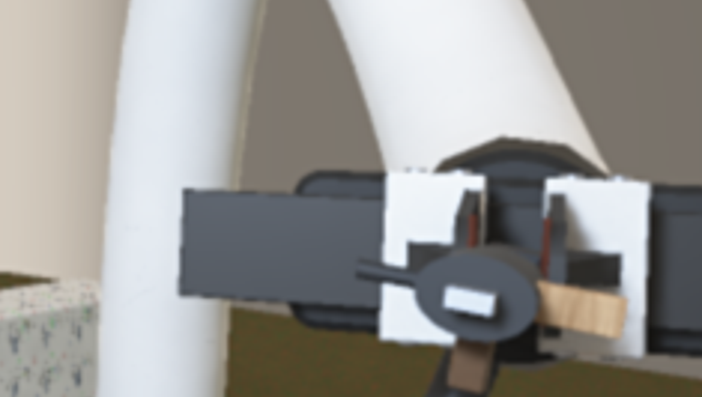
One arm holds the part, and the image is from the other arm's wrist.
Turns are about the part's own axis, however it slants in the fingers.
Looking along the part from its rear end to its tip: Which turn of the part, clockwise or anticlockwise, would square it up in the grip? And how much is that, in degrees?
7 deg clockwise
